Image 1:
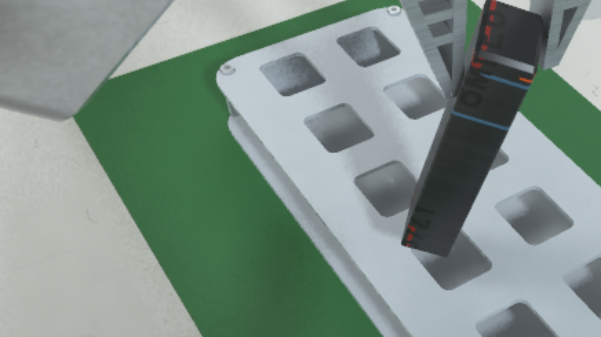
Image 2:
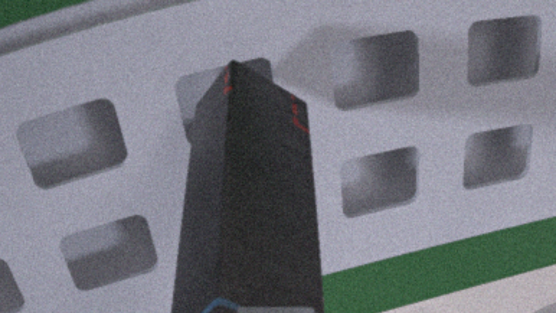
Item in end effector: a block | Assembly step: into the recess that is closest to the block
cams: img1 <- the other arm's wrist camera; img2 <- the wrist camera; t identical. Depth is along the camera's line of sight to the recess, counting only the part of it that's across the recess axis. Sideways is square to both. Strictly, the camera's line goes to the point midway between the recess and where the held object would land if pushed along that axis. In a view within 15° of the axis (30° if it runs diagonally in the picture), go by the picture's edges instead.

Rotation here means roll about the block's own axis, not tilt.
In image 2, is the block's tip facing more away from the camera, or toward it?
Away
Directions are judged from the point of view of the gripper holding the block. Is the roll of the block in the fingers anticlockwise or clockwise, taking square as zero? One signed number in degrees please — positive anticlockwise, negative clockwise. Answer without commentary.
-33
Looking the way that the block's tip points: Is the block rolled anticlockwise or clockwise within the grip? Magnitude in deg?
Clockwise, 33°
